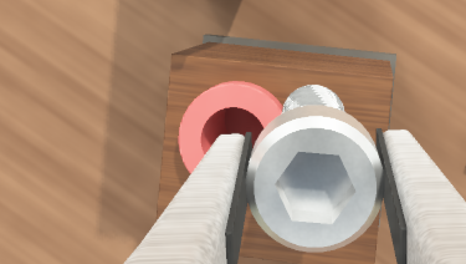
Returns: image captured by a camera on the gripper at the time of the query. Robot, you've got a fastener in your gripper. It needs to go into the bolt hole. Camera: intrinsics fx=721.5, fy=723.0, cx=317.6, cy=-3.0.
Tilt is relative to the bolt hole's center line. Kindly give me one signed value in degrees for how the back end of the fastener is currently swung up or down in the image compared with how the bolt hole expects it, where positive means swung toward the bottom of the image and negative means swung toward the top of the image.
+3.9°
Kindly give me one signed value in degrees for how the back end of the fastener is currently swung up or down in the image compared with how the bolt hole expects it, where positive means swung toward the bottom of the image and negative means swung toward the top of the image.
+3.9°
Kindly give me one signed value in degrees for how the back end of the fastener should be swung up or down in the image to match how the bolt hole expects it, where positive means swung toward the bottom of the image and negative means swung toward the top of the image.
-3.9°
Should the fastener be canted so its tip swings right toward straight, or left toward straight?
Right
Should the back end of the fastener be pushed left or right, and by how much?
Left, 5.3°
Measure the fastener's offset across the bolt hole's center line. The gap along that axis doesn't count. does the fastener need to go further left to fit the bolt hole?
yes
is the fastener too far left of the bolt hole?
no
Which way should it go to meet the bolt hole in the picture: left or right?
Left
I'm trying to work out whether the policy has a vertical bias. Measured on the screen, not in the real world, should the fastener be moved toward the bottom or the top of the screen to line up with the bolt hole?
Bottom
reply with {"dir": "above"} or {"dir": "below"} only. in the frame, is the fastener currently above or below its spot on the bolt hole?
{"dir": "above"}
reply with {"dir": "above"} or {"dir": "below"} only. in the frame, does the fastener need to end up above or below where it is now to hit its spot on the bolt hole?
{"dir": "below"}
